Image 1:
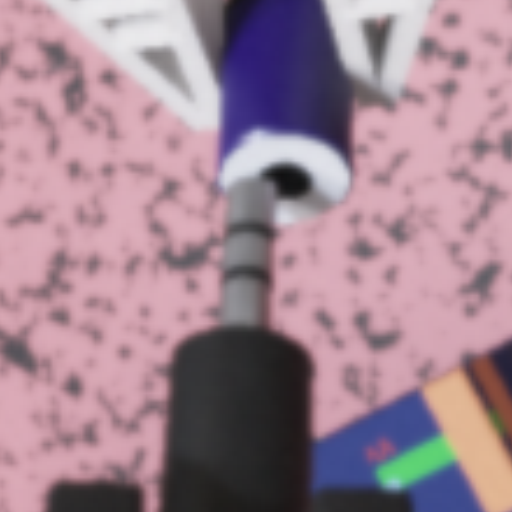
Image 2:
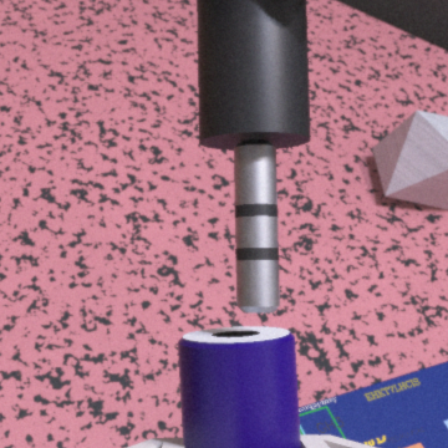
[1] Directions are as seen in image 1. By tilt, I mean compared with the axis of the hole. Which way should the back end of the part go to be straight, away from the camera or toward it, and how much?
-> Toward the camera, 5.1 degrees.

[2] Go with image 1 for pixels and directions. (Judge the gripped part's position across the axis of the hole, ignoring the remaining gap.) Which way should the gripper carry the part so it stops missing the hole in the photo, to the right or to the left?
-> It should carry it to the right.

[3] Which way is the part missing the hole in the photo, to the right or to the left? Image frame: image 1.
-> It's missing it to the left.

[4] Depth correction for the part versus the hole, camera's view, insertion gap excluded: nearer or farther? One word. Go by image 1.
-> farther
